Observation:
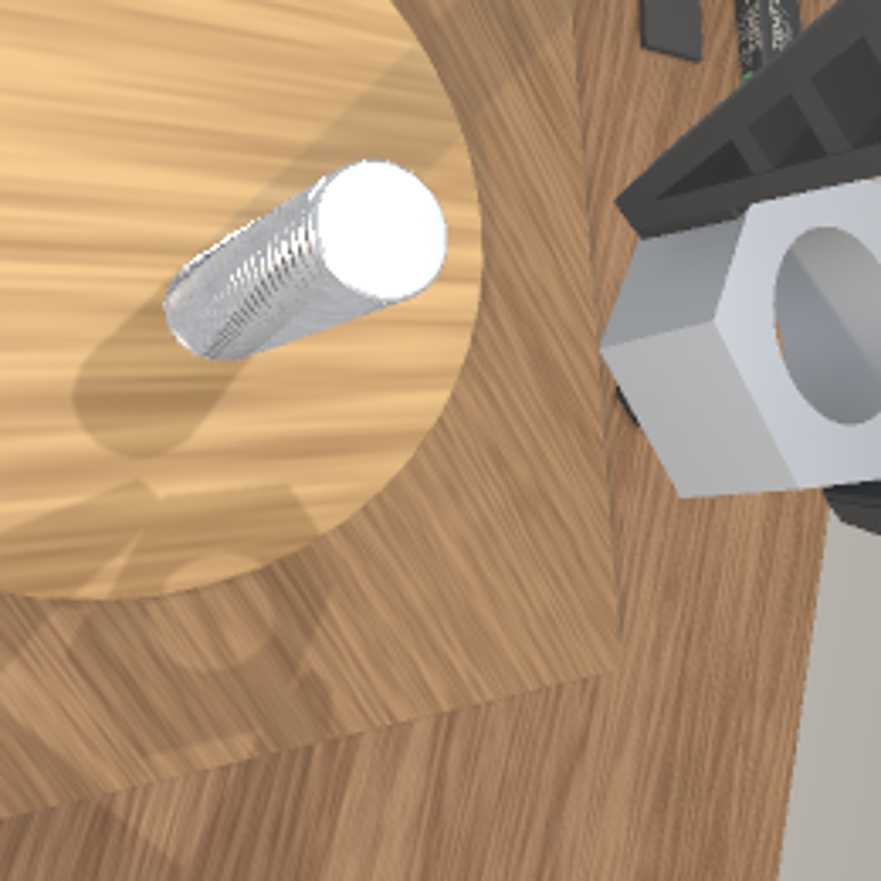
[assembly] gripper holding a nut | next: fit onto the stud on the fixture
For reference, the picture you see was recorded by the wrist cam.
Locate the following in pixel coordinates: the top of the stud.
(385, 229)

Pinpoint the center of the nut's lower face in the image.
(724, 350)

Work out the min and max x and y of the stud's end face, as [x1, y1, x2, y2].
[319, 162, 446, 296]

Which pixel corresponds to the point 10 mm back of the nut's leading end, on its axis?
(790, 336)

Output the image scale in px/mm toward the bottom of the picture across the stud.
7.6

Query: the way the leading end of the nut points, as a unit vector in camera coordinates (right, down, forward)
[-0.66, 0.12, 0.74]

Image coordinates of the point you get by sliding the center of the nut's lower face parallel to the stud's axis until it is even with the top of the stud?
(526, 385)

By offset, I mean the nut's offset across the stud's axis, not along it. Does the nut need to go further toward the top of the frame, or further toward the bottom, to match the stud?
Further toward the top

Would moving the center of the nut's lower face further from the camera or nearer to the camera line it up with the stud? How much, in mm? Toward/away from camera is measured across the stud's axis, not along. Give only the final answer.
nearer, 14 mm

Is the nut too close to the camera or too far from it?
Too far
